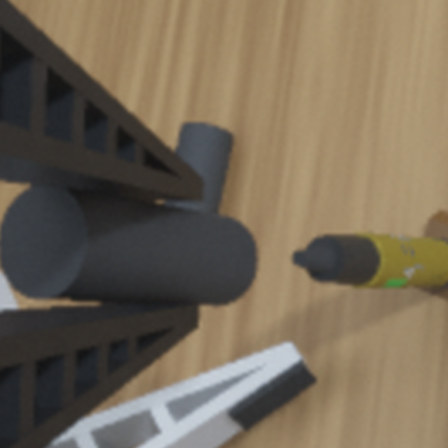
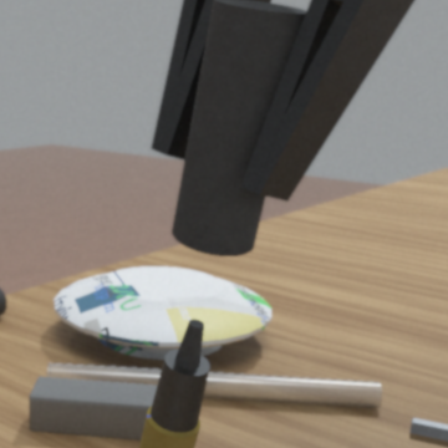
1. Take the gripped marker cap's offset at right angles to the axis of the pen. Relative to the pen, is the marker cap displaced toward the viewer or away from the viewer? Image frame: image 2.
Toward the viewer
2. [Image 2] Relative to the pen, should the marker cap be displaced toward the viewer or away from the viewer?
Away from the viewer
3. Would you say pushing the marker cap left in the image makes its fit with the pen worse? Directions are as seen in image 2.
Yes
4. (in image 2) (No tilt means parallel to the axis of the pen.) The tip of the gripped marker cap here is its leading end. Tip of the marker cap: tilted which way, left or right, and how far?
2° to the right
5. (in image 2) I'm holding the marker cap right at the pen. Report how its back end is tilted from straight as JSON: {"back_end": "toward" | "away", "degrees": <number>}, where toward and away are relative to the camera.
{"back_end": "away", "degrees": 3}
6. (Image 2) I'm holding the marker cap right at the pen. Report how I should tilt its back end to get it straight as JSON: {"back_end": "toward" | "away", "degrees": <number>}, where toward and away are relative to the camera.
{"back_end": "toward", "degrees": 3}
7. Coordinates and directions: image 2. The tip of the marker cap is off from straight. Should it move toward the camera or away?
away
